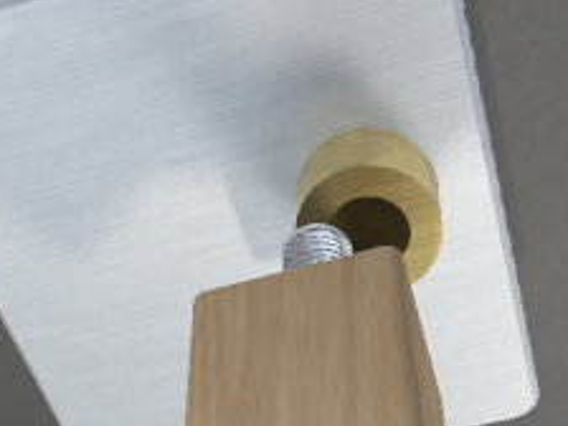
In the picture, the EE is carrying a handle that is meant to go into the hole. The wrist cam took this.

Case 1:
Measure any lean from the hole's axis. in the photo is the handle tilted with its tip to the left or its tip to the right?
left
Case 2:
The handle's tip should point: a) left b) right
b
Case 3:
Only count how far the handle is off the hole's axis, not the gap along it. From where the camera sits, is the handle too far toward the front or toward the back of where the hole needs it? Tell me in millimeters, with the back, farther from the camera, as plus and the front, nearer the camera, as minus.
+1.3 mm
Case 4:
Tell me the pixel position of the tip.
(317, 253)
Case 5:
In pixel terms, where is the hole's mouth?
(368, 234)
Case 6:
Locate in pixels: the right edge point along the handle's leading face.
(352, 253)
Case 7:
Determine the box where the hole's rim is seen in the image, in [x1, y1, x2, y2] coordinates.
[327, 196, 410, 270]
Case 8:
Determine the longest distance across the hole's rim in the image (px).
84
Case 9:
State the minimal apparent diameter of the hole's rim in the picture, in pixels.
74
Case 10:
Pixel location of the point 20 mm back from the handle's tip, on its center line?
(321, 338)
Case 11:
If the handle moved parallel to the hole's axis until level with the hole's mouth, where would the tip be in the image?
(318, 243)
